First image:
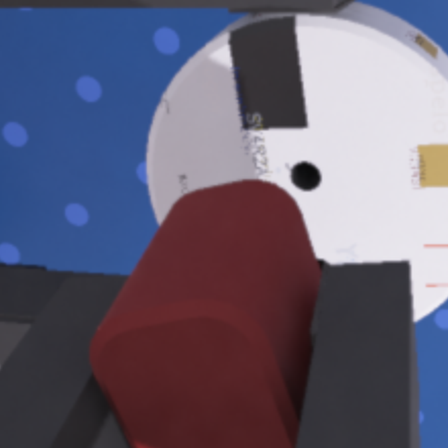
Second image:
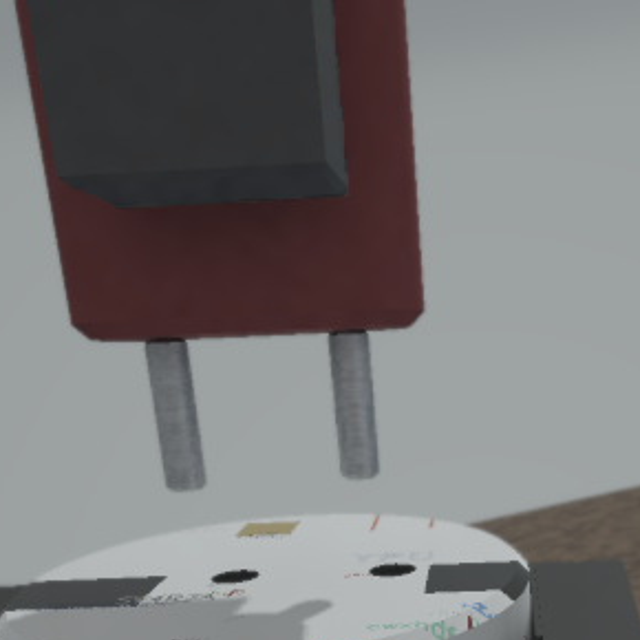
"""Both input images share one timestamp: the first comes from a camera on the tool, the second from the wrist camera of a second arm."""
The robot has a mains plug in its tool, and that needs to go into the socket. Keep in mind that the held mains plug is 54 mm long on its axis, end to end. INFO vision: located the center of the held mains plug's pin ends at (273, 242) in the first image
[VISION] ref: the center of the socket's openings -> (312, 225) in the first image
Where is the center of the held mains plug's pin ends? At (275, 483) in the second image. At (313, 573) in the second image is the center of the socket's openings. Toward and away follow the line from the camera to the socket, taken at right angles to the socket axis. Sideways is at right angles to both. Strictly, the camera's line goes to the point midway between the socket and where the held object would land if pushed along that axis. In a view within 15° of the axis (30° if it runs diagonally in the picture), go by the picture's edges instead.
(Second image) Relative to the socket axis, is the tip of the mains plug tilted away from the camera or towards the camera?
towards
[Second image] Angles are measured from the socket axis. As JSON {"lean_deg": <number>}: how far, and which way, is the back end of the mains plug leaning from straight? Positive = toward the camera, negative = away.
{"lean_deg": -4}
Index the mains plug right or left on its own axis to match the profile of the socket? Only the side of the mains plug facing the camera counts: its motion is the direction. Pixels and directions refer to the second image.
left
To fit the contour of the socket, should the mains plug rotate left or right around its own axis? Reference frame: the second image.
left
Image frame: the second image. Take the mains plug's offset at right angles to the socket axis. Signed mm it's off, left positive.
3.1 mm
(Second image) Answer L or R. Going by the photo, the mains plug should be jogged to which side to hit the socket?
R
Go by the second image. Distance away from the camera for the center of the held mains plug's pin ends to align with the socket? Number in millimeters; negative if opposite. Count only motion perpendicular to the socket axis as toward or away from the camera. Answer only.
+3.9
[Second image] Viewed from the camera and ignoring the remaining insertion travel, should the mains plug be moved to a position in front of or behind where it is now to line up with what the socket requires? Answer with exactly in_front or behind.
behind
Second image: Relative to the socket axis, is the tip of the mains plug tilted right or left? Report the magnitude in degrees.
1° left
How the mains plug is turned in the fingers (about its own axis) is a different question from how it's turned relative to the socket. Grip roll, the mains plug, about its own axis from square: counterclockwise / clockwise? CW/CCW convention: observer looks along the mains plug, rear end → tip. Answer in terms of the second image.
counterclockwise
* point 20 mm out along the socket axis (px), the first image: (292, 276)
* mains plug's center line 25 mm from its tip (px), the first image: (250, 315)
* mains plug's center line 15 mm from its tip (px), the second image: (258, 341)
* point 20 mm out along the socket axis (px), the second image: (293, 402)
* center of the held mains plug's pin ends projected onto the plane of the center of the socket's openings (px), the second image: (288, 585)
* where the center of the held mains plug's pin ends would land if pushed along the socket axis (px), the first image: (286, 214)
